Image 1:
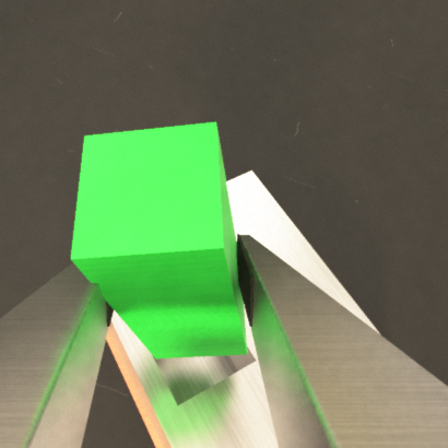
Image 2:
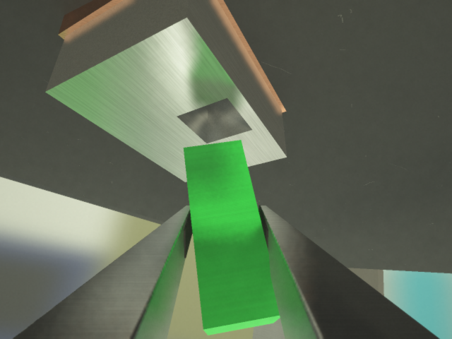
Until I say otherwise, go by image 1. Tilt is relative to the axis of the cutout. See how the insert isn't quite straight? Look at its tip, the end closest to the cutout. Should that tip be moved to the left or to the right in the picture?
Left
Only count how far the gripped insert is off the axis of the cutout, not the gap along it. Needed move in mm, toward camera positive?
3.0 mm
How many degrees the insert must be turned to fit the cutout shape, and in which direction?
28° counterclockwise
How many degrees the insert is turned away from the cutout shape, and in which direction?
28° clockwise
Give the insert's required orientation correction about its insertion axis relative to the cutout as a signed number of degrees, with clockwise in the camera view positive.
-28°
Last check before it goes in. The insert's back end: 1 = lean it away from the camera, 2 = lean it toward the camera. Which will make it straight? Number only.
1
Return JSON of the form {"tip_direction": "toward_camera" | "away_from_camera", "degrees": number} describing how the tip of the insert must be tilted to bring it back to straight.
{"tip_direction": "toward_camera", "degrees": 6}
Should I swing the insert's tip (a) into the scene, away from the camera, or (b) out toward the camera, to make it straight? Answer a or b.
b
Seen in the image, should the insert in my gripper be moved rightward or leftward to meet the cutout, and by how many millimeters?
Leftward, 0.7 mm
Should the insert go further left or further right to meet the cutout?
left
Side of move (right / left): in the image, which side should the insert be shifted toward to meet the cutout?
Left
